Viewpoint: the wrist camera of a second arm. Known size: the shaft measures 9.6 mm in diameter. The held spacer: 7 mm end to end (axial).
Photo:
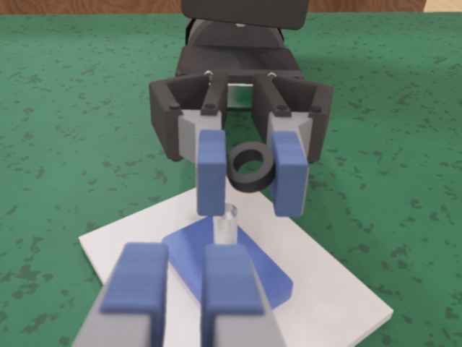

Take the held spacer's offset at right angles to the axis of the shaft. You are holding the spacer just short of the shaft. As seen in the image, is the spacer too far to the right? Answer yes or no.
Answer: Yes
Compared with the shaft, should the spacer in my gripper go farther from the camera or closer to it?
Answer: It should go closer to the camera.
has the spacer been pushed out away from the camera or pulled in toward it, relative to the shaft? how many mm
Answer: pushed out away from the camera, 3 mm
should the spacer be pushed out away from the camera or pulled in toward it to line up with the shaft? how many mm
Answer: pulled in toward the camera, 3 mm
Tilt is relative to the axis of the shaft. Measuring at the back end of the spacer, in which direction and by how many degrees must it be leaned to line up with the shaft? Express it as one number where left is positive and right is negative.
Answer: -15°
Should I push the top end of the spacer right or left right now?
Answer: Right
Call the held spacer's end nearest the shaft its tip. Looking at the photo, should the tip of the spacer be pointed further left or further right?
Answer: It should be pointed further left.
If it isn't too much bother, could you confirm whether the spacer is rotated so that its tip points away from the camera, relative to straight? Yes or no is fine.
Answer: Yes
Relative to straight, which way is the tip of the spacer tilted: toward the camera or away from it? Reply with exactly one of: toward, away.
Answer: away
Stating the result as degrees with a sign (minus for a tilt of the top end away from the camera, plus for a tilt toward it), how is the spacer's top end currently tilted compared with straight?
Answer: +15°
